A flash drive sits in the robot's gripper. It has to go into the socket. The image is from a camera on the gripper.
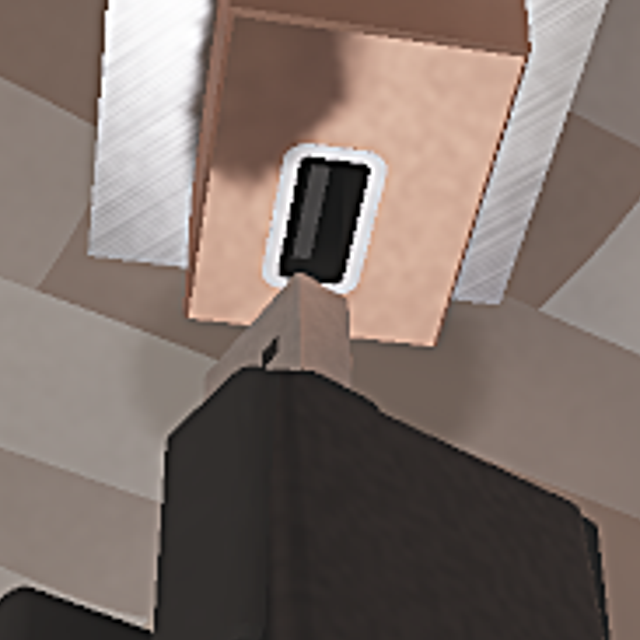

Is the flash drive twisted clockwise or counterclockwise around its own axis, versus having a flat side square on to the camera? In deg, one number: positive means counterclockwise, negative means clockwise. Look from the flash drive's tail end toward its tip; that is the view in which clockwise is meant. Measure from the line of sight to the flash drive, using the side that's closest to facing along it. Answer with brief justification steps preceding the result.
Across its tip, its midline runs from (249, 323) to (301, 351)
Square to the camera, that would run from (243, 337) to (306, 337)
So it's rolled about 34° clockwise
So: -34
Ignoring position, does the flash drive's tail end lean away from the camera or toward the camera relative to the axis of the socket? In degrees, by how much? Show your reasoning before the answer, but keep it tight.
Tip at (275, 337)
10 mm back along its center line: (274, 433)
If it were straight, that would be at (272, 446)
The difference has a component of 12.2 px toward the camera
At about 9.27 px/mm, that's 12.2 / 9.27 = 1.3 mm
Its tail end leans asin(1.3 / 10) = 7° that way, so its tip points away from the camera
So: toward, 7°
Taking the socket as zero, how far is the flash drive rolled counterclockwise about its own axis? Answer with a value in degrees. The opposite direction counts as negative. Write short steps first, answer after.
Across its tip, its midline runs from (249, 323) to (301, 351)
Matched to the socket, that would run from (244, 333) to (306, 341)
So it's rolled about 26° clockwise
So: -26
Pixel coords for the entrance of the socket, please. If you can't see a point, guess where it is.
(322, 222)
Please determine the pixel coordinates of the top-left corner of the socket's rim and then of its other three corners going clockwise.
(300, 154), (372, 163), (342, 284), (275, 276)
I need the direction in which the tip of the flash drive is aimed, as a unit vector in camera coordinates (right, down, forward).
[-0.04, -0.72, 0.69]
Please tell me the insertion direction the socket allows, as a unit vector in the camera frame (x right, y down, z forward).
[-0.02, -0.81, 0.59]
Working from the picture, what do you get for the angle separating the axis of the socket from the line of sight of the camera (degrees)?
44°
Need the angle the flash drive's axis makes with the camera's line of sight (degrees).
40°
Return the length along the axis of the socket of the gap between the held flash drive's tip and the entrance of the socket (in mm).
11.7 mm
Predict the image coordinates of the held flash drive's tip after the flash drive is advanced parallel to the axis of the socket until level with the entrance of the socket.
(277, 221)
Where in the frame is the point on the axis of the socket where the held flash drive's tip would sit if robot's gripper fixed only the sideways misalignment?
(322, 338)
